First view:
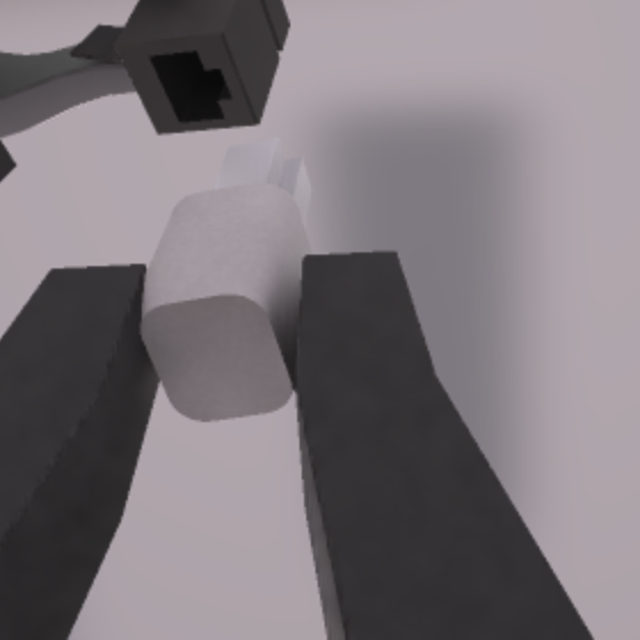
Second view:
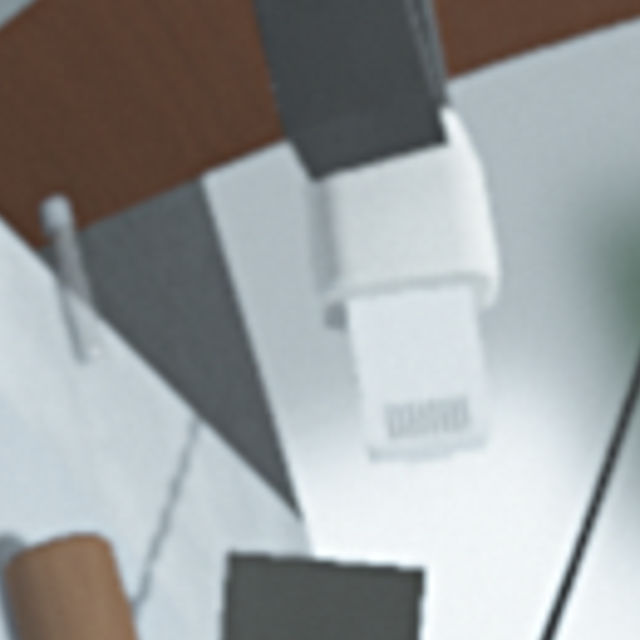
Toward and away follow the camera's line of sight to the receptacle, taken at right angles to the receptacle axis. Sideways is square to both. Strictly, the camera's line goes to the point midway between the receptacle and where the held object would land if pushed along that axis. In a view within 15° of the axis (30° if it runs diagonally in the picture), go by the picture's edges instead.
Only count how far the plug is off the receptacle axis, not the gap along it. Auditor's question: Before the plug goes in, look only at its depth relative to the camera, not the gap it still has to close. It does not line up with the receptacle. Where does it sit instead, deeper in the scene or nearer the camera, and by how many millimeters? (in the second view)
Deeper in the scene, 11 mm
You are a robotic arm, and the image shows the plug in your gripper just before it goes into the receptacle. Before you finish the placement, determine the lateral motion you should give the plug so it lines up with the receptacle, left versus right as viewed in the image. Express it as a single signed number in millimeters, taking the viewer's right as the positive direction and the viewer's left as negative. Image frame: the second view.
-8 mm
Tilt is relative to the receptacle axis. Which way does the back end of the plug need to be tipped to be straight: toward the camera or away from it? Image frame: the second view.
The back end needs to be tipped toward the camera.
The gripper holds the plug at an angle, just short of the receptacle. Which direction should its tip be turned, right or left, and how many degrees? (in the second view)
Left, 12 degrees
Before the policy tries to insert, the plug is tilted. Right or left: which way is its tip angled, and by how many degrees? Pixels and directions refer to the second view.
Right, 12 degrees
